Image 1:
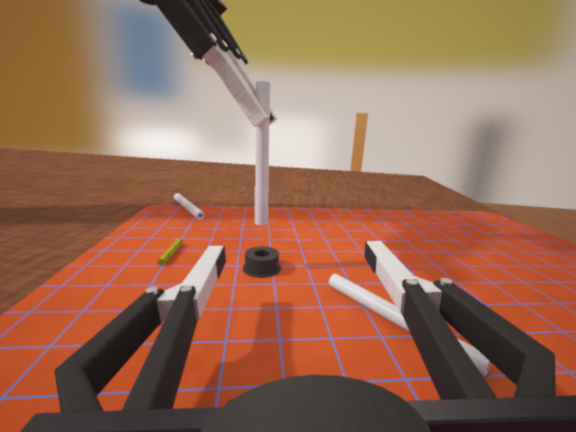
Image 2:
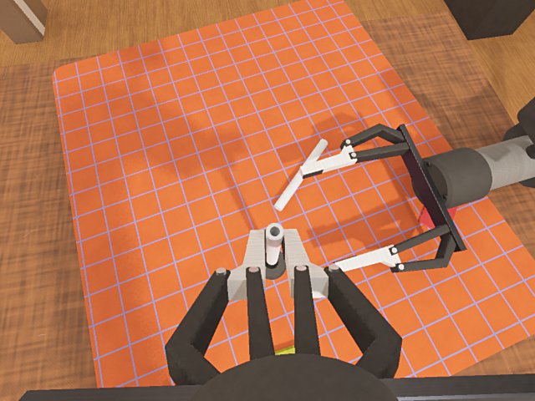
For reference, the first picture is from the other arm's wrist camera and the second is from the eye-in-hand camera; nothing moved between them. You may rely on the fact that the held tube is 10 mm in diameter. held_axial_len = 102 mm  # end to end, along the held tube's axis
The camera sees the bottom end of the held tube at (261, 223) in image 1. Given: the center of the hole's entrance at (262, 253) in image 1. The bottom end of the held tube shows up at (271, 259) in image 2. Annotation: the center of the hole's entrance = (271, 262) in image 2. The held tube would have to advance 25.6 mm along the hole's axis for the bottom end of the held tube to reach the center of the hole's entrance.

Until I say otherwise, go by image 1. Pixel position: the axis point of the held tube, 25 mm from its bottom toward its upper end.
(261, 192)

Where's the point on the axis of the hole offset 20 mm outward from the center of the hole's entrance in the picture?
(262, 229)

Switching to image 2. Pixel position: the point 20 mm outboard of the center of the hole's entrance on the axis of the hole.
(271, 258)

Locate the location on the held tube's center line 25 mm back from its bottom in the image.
(272, 254)

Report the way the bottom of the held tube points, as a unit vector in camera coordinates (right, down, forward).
[0.00, 0.35, 0.94]

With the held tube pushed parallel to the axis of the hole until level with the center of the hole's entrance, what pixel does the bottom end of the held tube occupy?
(271, 263)

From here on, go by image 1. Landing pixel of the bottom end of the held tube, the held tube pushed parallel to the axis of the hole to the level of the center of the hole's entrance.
(260, 252)

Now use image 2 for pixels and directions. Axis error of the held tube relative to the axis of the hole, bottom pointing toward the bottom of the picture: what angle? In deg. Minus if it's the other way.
-1

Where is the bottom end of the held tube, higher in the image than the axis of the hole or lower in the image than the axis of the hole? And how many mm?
1.2 mm lower

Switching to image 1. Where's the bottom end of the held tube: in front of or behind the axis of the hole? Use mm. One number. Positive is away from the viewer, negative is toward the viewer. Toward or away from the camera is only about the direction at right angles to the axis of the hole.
0.4
